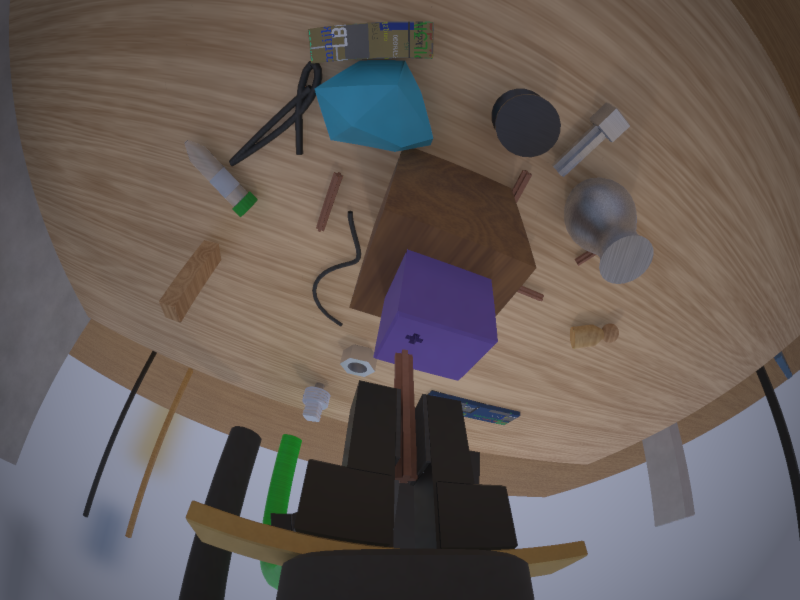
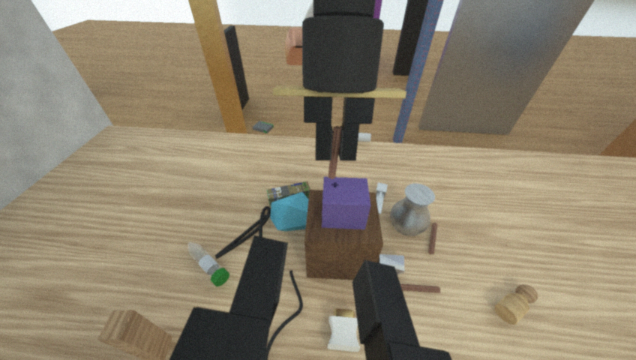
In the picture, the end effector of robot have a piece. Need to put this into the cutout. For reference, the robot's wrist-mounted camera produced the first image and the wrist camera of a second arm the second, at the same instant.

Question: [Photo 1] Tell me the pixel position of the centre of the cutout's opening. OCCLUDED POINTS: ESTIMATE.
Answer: (414, 338)

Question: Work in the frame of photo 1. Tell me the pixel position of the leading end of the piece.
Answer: (403, 355)

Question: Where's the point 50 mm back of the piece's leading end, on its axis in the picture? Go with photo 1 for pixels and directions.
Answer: (405, 462)

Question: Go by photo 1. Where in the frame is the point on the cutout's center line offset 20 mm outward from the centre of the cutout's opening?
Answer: (410, 376)

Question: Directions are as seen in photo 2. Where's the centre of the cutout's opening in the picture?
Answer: (334, 184)

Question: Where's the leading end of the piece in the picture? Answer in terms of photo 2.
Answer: (331, 177)

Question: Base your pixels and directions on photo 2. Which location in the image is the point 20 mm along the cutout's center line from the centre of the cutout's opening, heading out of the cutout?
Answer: (336, 171)

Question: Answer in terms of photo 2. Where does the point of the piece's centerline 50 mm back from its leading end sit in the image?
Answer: (337, 133)

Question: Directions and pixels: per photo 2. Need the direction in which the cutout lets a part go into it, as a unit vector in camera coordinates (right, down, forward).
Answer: [-0.01, 0.71, 0.70]

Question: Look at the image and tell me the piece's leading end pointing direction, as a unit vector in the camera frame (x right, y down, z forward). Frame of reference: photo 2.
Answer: [-0.07, 0.83, 0.56]

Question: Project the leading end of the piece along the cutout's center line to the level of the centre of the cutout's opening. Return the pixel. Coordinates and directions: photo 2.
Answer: (331, 184)

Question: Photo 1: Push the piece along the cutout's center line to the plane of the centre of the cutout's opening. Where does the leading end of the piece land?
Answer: (406, 335)

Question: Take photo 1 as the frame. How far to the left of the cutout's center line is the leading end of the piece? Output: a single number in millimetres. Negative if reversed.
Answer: 3.8

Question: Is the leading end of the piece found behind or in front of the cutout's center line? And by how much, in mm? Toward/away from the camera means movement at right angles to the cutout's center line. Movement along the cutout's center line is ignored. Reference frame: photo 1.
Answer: In front, 1.5 mm

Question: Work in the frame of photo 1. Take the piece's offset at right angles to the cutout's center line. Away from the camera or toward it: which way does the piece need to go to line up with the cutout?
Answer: away

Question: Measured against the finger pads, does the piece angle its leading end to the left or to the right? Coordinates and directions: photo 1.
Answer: Left

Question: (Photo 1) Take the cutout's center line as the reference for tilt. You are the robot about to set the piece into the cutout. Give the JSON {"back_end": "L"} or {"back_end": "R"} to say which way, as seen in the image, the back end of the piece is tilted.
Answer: {"back_end": "R"}

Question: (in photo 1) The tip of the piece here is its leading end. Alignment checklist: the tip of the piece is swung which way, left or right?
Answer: left

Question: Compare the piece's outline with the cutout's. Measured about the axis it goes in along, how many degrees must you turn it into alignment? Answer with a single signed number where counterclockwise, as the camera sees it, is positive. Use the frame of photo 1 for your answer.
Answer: -9 degrees

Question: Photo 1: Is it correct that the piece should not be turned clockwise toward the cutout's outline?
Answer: No

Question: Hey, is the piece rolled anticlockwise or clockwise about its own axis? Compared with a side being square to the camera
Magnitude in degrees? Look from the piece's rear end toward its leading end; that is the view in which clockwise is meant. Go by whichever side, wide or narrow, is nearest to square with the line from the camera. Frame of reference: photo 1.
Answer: Clockwise, 11°

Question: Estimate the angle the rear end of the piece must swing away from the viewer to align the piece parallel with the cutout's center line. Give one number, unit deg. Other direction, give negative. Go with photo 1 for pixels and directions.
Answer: 9

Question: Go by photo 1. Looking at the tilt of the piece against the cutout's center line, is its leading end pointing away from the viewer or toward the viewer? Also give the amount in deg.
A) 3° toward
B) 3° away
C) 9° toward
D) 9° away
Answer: D

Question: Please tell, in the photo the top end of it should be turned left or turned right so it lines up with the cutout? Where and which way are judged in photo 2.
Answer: left
